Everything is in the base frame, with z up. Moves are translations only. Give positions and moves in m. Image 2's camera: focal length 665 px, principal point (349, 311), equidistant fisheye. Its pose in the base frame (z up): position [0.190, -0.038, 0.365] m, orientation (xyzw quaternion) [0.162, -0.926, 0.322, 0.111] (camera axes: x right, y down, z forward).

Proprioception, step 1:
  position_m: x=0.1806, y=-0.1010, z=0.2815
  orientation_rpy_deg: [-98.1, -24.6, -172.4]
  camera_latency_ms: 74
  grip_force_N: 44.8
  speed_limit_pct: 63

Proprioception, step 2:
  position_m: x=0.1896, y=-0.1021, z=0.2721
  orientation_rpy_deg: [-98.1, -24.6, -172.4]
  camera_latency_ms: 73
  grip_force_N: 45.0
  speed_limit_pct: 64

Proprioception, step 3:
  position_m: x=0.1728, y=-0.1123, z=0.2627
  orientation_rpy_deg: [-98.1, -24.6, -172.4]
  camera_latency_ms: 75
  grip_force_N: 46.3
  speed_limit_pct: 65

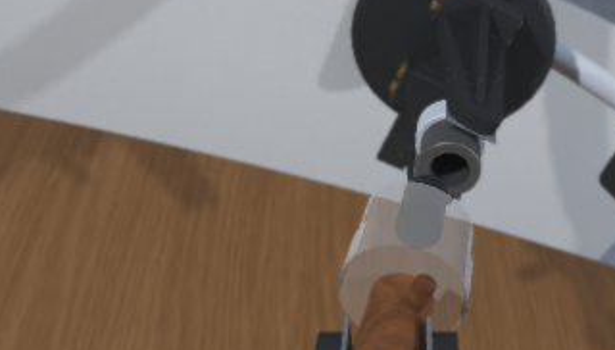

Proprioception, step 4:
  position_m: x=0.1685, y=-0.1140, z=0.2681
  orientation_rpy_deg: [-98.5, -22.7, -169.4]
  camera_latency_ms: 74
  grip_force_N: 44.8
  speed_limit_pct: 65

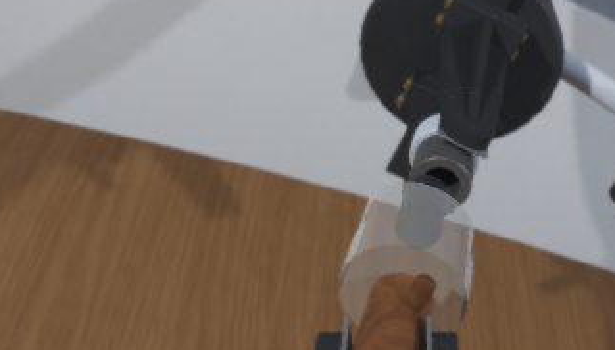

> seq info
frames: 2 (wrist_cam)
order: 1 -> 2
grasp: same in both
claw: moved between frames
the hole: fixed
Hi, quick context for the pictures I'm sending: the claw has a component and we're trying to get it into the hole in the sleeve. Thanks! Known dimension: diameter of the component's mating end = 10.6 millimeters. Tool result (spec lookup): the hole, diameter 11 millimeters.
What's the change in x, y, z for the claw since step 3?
x=-0.0043, y=-0.0017, z=0.0054
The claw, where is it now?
x=0.1685, y=-0.1140, z=0.2681
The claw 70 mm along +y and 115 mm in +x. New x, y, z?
x=0.2835, y=-0.0440, z=0.2681
